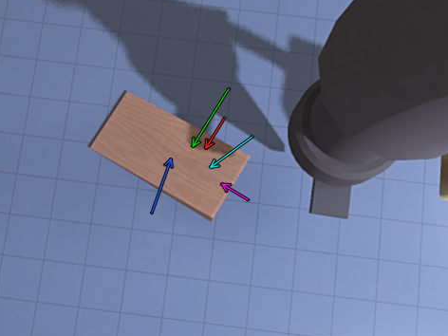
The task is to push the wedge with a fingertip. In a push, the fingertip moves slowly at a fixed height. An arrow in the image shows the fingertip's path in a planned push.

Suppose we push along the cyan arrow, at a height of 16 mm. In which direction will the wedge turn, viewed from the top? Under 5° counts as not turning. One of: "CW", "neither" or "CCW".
CW
